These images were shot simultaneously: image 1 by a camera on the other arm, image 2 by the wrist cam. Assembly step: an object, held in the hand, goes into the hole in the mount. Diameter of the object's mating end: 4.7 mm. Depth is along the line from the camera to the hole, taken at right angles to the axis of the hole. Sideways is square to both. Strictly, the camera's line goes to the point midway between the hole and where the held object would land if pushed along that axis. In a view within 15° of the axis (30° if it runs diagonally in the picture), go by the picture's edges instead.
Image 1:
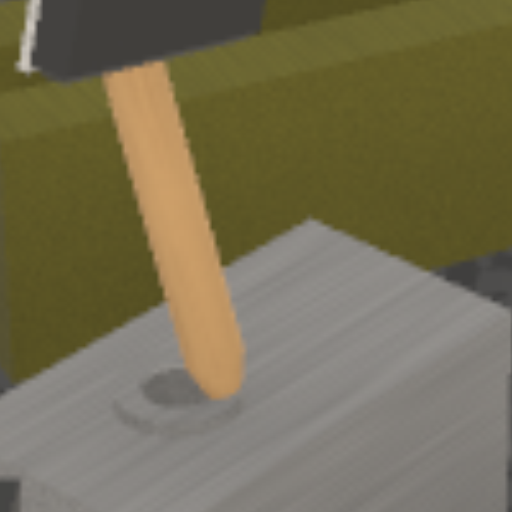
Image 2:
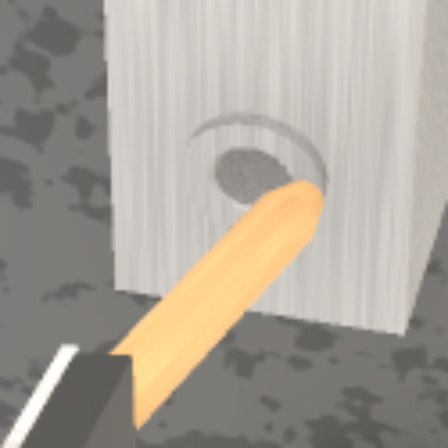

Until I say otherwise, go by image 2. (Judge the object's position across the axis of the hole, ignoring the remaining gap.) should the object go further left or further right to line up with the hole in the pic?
further left
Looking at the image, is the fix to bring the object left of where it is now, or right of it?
The fix is to bring it left.
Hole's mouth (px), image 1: (179, 385)
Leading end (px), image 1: (224, 391)
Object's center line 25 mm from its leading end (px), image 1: (140, 92)
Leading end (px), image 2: (307, 195)
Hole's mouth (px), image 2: (251, 180)
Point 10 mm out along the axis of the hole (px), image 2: (212, 271)
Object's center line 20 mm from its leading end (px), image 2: (142, 371)
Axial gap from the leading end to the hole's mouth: 0.12 cm
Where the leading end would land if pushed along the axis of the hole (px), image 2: (311, 185)
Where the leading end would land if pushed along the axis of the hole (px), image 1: (224, 403)
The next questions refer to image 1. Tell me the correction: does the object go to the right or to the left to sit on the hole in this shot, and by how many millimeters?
To the left, 3.5 millimeters
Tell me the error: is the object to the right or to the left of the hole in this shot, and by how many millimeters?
To the right, 3.5 millimeters
